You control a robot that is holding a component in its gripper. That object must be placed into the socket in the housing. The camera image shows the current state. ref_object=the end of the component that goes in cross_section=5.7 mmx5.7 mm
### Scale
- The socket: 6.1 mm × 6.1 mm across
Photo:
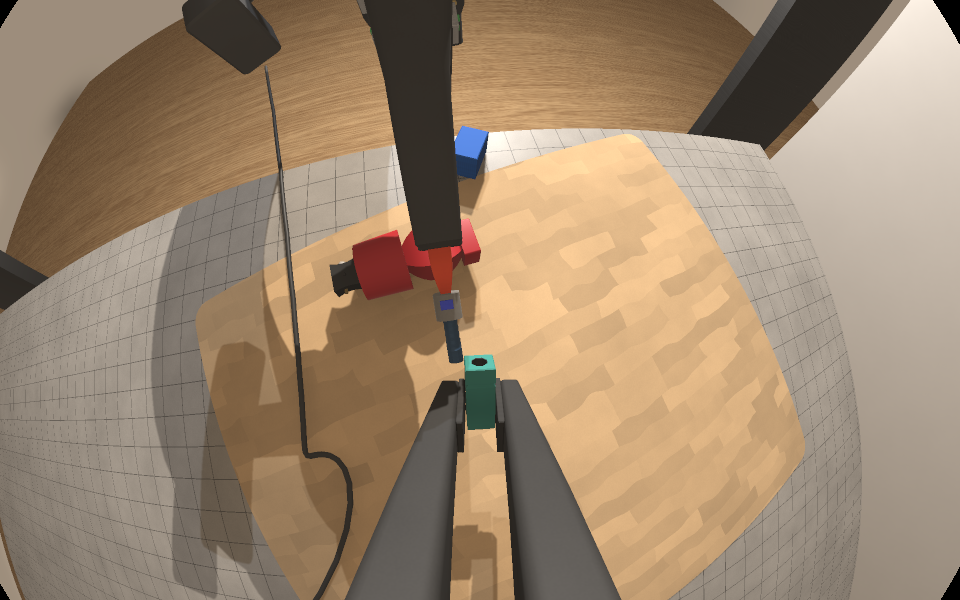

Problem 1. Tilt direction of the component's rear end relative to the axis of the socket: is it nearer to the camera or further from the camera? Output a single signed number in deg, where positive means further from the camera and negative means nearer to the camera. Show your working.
If it were straight, the component would be seen about 60° from end-on
It's seen about 72° from end-on
Its rear end leans 72 - 60 = 12° further from the camera, so its tip points nearer to the camera
Answer: 12
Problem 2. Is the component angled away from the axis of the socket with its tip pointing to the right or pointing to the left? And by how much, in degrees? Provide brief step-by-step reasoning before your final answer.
Tip at [456, 361]
30 mm back along its center line: [445, 287]
If it were straight, that would be at [453, 290]
The difference has a component of 8.8 px to the left
At about 2.64 px/mm, that's 8.8 / 2.64 = 3.3 mm
Its rear end leans asin(3.3 / 30) = 6° that way, so its tip points to the right
Answer: 6° right
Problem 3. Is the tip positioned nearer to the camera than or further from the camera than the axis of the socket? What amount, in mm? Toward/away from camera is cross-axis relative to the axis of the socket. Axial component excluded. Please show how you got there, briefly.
Tip at [456, 361], socket at [479, 361]
Gap along the axis ≈ 0.9 mm
Pushed straight in, it lands at [456, 362]
Its miss has a component of 0.5 px nearer to the camera
Scale that way ≈ 1.25 px/mm
Offset = 0.5 / 1.25 = 0.4 mm
Answer: 0.4 mm nearer
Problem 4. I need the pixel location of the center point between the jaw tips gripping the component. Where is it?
[441, 247]
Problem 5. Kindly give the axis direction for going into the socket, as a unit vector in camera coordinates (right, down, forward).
[0.02, 0.93, 0.36]
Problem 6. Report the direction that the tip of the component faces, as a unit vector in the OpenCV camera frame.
[0.14, 0.98, 0.16]
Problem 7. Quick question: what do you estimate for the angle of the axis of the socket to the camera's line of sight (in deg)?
59
